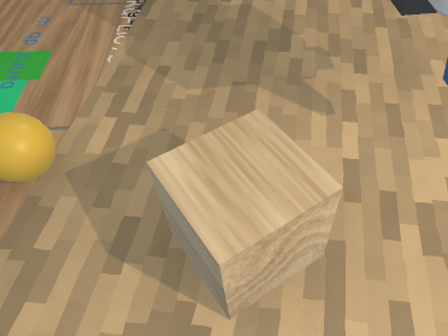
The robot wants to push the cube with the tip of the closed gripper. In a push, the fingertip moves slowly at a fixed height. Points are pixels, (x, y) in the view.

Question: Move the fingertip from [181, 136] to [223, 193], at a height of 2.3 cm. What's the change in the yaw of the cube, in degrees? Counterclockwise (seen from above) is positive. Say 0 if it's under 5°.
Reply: 0
